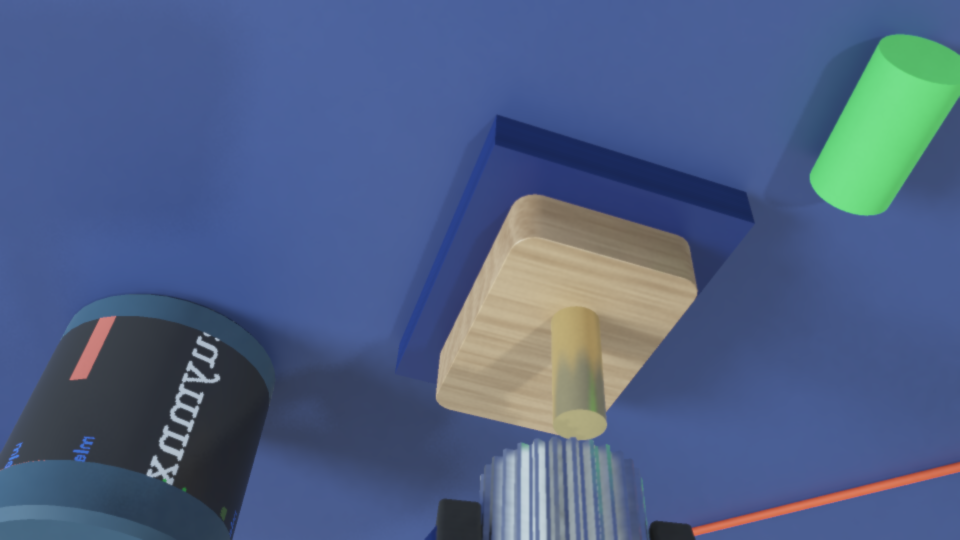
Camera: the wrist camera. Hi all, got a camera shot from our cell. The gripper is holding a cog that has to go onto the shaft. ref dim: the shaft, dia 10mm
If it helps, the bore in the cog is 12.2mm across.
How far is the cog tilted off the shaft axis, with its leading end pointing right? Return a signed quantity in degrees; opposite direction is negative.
-1

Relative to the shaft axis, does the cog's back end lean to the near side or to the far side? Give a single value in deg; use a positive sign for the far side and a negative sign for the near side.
-2

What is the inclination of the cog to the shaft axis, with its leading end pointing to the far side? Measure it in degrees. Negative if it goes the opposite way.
2

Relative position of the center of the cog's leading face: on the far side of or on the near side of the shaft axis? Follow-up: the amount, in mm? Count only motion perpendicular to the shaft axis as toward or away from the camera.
Near side, 2 mm

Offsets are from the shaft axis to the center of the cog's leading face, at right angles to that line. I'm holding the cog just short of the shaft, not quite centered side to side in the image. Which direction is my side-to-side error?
Leftward.

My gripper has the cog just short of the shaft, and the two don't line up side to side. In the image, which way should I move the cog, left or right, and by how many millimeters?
Right, 4 mm
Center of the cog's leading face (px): (560, 484)
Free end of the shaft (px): (579, 425)
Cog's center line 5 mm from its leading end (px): (561, 510)
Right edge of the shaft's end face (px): (606, 424)
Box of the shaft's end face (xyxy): [552, 409, 606, 440]
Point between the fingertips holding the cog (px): (562, 529)
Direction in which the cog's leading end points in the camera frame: [0.04, -0.68, 0.73]
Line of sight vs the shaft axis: 56°
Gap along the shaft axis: 13 mm
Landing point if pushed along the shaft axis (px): (559, 420)
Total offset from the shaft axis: 4 mm
